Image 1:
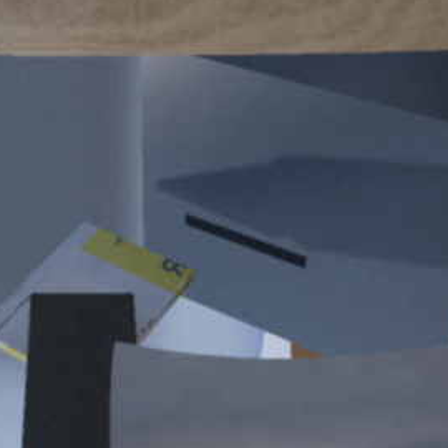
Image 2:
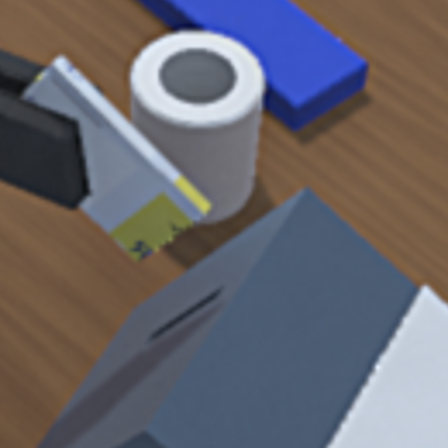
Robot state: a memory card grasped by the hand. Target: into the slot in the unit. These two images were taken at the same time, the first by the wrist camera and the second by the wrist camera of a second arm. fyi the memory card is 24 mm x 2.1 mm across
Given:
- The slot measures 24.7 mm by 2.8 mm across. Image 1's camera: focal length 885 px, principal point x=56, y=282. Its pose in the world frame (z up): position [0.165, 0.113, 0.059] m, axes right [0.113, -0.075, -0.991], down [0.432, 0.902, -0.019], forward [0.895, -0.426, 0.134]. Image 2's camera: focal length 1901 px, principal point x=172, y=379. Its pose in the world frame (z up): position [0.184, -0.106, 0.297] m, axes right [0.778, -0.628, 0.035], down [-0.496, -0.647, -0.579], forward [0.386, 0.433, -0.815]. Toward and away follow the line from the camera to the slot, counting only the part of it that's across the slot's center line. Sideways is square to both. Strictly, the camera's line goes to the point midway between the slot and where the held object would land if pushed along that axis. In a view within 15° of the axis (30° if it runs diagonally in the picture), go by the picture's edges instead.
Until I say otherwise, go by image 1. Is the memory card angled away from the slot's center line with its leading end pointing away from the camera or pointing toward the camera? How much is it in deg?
toward, 3°
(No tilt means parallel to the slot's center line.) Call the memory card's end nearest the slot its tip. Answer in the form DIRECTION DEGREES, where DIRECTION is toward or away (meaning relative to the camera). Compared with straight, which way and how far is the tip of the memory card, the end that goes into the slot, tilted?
toward 3
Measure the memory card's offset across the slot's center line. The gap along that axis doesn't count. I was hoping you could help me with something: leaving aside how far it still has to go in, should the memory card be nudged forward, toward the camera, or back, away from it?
forward
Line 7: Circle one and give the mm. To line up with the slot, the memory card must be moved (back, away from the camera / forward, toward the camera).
Forward, toward the camera, 8.1 mm
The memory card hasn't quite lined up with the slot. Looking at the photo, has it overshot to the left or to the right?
It has overshot to the left.
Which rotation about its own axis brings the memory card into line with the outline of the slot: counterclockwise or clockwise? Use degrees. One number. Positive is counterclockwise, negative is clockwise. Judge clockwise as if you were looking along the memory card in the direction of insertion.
4
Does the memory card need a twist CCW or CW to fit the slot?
It needs a 4° twist CCW.
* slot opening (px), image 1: x=243, y=240
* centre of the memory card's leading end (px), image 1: x=138, y=249
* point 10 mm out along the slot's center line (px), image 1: x=216, y=270
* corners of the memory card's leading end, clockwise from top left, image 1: x=84, y=220, x=195, y=270, x=194, y=278, x=85, y=228
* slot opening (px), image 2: x=182, y=316
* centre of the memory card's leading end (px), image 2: x=173, y=235
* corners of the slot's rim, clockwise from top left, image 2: x=151, y=334, x=223, y=286, x=215, y=297, x=143, y=345
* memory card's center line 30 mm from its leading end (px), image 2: x=36, y=99
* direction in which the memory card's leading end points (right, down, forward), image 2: [0.71, 0.69, 0.16]
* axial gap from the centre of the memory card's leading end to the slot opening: 11.9 mm
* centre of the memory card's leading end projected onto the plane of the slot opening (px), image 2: x=229, y=284
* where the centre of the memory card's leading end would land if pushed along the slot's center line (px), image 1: x=172, y=215
